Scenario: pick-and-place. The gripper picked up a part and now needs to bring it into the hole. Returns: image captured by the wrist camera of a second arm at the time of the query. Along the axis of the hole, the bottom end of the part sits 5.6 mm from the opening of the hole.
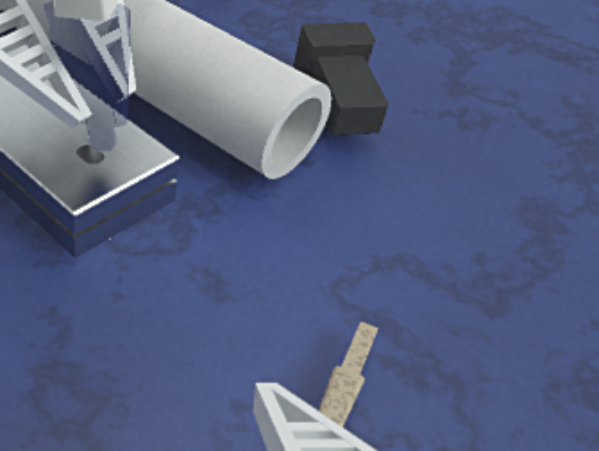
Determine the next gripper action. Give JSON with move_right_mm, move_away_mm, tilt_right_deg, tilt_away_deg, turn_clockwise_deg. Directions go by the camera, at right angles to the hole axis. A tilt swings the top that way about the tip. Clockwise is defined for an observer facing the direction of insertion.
{"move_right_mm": -3.3, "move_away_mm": 3.6, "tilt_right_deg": 6, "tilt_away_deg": 0, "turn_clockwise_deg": 31}
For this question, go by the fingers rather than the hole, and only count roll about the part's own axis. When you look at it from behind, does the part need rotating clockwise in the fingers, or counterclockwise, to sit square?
clockwise
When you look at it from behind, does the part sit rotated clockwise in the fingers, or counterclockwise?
counterclockwise
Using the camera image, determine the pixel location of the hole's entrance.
(90, 154)
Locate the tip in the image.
(103, 146)
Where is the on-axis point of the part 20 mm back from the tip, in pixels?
(95, 77)
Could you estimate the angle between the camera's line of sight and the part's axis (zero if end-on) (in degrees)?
51
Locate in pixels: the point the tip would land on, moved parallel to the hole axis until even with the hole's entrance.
(103, 163)
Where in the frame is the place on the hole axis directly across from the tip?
(90, 137)
